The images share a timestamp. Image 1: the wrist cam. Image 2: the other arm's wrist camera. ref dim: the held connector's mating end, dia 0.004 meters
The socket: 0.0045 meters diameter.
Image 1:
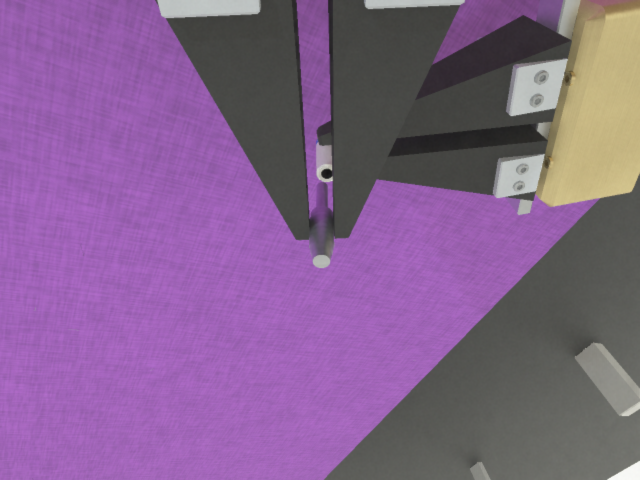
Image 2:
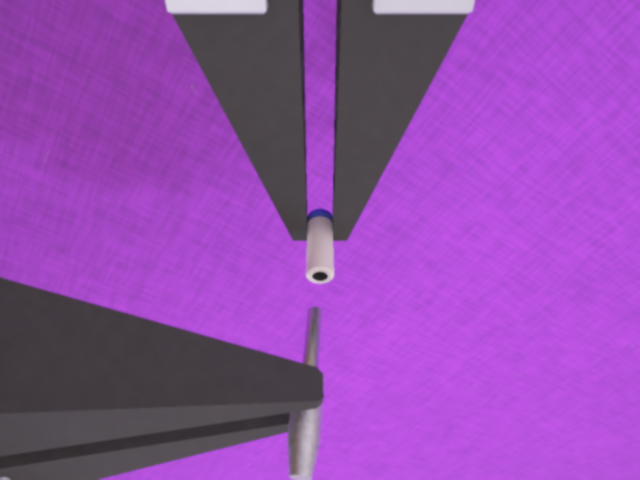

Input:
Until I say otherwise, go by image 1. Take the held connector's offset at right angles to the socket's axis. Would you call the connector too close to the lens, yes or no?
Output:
Yes
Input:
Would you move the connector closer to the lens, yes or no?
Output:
No
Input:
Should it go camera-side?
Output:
No.
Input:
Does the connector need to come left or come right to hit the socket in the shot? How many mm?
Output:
Right, 1.8 mm
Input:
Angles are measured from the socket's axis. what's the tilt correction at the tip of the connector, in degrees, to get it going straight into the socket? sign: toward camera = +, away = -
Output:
+4.0°
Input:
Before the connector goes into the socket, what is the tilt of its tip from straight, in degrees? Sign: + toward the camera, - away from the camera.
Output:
-4.0°
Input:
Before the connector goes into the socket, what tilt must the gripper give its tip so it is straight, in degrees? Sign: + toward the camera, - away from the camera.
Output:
+4.0°
